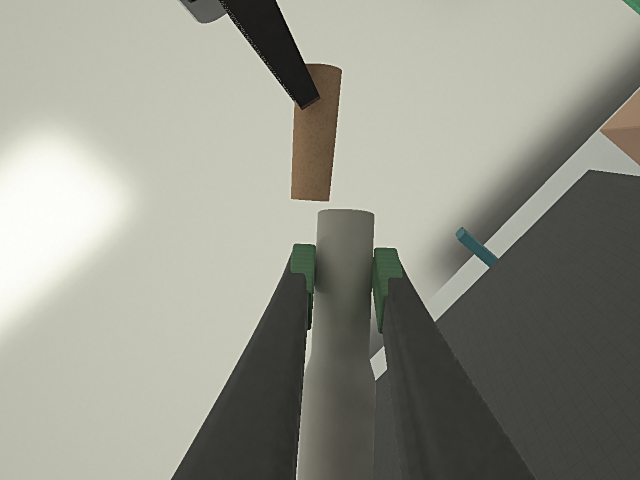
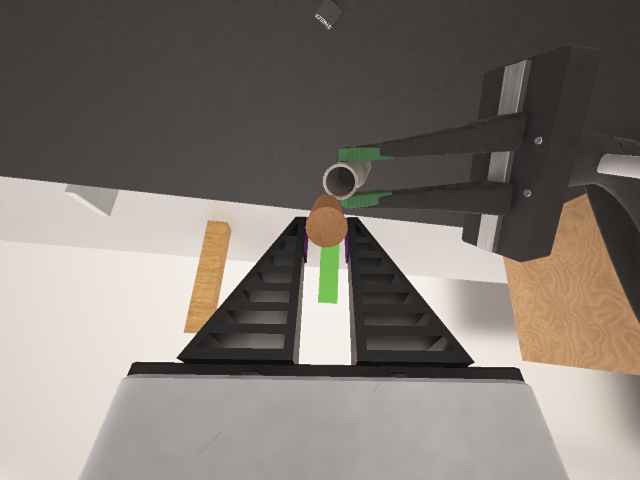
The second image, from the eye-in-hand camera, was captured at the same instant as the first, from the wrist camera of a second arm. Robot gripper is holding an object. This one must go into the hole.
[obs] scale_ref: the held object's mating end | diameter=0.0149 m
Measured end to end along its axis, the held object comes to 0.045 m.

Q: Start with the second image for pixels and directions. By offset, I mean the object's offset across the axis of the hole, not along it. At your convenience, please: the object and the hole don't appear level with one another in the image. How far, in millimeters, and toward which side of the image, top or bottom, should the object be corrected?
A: Toward the top, 13 mm
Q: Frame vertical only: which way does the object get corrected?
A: Toward the top
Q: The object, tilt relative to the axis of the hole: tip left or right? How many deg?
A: left, 11 degrees
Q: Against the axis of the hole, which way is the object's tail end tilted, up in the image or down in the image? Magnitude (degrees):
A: up, 2 degrees
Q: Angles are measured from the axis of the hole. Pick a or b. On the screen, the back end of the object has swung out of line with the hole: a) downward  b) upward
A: b
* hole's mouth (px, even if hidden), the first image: (346, 213)
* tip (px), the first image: (309, 200)
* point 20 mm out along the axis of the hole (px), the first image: (348, 155)
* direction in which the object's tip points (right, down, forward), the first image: [-0.07, 0.99, 0.10]
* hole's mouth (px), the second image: (340, 181)
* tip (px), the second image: (326, 206)
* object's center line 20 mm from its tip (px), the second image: (326, 214)
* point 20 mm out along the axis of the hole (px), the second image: (334, 186)
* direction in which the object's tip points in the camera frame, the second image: [0.01, -0.30, 0.95]
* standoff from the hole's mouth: 5 mm
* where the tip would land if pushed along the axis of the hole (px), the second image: (328, 205)
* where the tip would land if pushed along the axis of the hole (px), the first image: (309, 214)
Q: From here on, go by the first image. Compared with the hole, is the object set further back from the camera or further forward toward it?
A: Further back
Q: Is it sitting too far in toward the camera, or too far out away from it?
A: Too far out away from it
